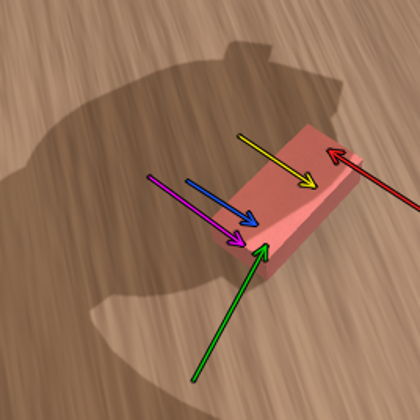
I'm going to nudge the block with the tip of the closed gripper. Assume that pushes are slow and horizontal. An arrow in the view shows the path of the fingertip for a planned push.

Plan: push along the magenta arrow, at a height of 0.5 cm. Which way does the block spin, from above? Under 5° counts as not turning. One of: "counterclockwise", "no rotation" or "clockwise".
counterclockwise

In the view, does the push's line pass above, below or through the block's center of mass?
Below it

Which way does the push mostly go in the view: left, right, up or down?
right

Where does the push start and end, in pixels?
From (149, 177) to (242, 244)
